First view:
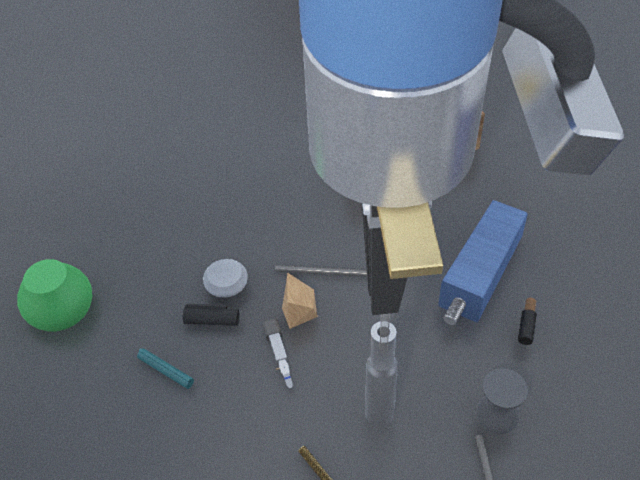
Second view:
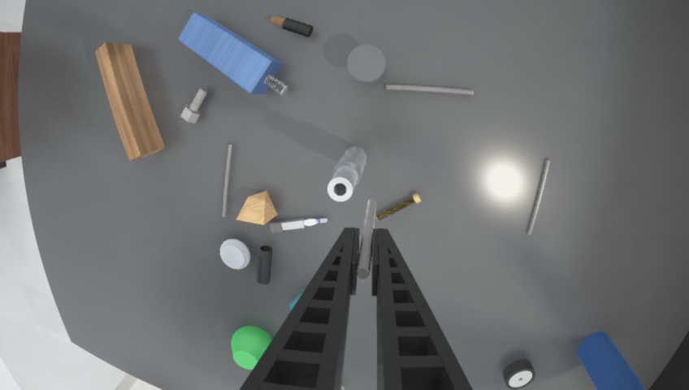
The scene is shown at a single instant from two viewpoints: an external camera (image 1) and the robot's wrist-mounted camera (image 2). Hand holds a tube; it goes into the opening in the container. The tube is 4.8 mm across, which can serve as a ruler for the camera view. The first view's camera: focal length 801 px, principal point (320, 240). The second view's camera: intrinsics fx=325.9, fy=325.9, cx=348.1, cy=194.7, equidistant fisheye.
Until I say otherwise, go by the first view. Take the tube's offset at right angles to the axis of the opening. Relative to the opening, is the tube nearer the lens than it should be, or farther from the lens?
Nearer
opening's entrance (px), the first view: (383, 331)
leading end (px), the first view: (383, 349)
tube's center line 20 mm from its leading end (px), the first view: (384, 329)
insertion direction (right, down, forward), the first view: [0.03, 0.64, 0.77]
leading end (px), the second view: (372, 202)
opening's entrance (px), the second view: (340, 189)
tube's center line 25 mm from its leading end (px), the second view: (369, 219)
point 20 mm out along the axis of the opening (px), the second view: (334, 200)
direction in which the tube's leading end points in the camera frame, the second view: [0.11, -0.30, 0.95]
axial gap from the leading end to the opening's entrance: 1.16 cm
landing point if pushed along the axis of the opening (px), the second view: (372, 196)
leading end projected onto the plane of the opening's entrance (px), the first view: (383, 360)
